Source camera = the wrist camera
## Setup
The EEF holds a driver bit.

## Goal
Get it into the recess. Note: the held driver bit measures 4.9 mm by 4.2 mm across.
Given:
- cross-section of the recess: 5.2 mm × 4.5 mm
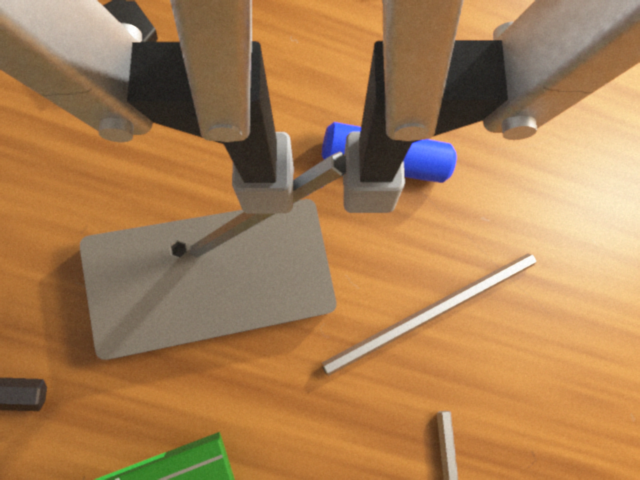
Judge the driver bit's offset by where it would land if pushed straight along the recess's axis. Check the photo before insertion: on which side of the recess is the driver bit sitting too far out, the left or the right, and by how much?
The right, 5.6 mm
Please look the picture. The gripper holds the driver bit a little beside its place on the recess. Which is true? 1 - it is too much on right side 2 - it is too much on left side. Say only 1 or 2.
1
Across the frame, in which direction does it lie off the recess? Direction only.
right
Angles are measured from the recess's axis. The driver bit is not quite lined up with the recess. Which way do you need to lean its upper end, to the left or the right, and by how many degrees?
To the left, 21.2°
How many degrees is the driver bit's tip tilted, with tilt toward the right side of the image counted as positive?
-21.2°
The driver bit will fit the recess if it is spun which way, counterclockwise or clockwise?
counterclockwise
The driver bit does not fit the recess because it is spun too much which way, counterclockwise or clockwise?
clockwise
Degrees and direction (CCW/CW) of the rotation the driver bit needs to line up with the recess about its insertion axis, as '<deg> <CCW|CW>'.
11.5 CCW
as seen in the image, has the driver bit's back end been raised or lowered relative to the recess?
it's been raised.
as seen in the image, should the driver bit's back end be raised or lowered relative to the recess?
it should be lowered.
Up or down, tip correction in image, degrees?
Up 3.4°
